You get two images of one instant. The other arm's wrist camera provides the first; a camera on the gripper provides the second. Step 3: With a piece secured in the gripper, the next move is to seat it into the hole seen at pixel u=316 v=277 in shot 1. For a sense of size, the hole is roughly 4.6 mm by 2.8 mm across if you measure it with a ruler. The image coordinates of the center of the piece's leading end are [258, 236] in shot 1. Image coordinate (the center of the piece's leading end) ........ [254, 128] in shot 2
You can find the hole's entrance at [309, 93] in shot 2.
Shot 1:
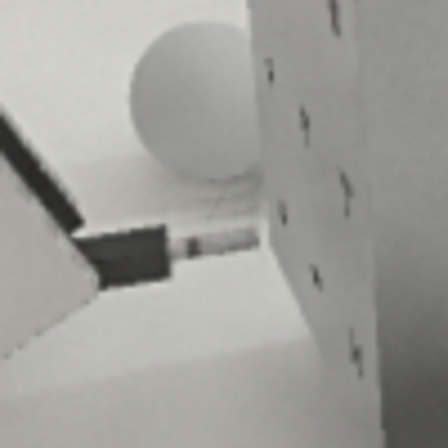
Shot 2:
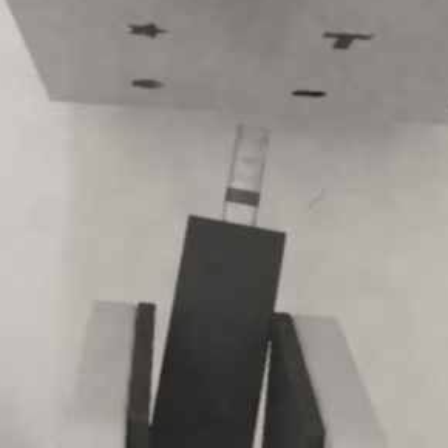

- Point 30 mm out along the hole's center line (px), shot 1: [95, 314]
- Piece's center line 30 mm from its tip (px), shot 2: [213, 368]
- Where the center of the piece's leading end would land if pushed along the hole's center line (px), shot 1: [302, 229]
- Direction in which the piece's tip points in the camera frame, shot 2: [0.20, -0.96, 0.21]

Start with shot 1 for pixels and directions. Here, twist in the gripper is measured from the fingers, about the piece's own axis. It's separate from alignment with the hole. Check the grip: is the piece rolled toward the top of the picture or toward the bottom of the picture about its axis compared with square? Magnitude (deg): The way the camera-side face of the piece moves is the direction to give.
Hard to tell from this view: somewhere between 20° up and 9° down. I'd look again from closer, or from another side.
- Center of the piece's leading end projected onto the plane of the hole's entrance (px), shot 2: [255, 82]
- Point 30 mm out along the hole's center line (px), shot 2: [306, 325]
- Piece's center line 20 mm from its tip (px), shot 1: [114, 260]

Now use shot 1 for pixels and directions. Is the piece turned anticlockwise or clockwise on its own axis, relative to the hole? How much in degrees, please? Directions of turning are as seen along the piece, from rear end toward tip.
Hard to tell from this view: somewhere between 10° clockwise and 19° anticlockwise. I'd look again from closer, or from another side.

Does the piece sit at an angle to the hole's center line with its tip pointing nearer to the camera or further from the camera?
Nearer

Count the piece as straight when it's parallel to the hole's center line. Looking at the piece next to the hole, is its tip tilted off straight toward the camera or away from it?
Its tip is tilted off toward the camera.
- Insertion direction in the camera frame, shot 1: [0.97, -0.18, 0.17]

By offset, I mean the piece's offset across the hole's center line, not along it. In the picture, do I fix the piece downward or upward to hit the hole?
Fix it downward in the picture.

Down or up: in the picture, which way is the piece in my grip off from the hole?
up
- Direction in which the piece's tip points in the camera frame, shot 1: [0.99, -0.16, 0.03]

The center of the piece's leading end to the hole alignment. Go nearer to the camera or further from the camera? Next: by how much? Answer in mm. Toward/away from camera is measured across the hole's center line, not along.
Nearer, 5 mm

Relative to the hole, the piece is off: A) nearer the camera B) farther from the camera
B

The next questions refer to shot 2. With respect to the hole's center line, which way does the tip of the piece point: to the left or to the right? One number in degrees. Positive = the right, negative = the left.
8

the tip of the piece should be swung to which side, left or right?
left

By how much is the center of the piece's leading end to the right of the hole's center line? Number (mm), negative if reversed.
-7

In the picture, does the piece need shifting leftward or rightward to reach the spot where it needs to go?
It needs shifting rightward.
